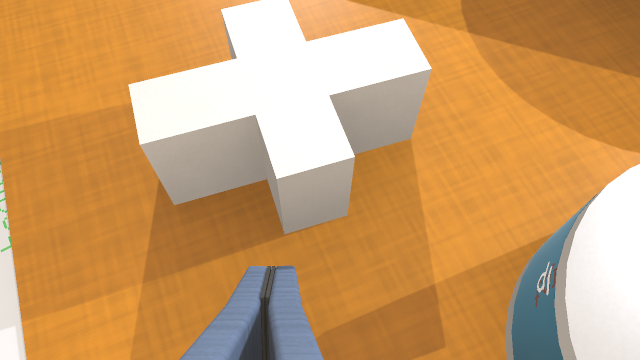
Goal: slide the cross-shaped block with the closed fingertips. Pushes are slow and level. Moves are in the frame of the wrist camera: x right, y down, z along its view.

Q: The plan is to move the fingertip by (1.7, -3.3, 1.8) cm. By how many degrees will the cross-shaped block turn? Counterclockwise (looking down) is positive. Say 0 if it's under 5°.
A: 21
